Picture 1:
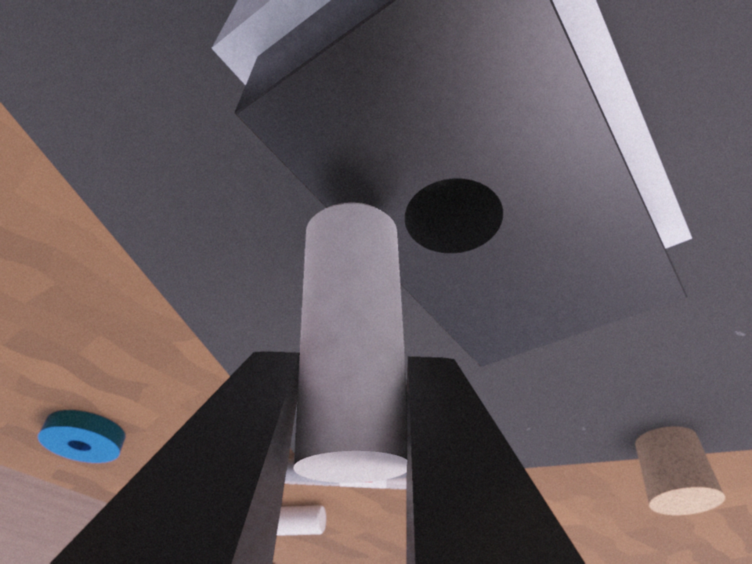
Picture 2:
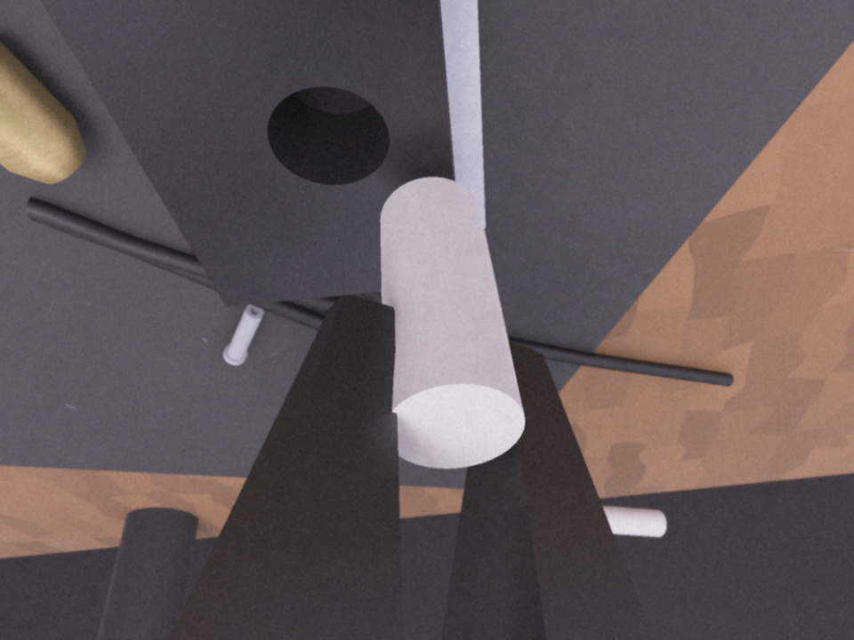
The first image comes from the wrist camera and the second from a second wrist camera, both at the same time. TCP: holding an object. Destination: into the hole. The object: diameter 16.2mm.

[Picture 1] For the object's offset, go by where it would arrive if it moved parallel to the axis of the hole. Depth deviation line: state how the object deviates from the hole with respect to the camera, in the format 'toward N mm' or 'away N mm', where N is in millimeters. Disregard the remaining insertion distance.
toward 2.6 mm

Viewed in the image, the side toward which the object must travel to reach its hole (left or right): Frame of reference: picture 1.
Right

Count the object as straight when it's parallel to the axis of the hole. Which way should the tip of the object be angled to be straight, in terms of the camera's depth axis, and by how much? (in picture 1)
Away from the camera, 10°

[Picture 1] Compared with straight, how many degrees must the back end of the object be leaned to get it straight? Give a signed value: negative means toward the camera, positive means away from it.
-10°

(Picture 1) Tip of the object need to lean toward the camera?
No

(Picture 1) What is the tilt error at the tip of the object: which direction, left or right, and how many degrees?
Left, 4°

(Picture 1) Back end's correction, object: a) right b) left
b

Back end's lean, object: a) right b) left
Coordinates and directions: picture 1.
a
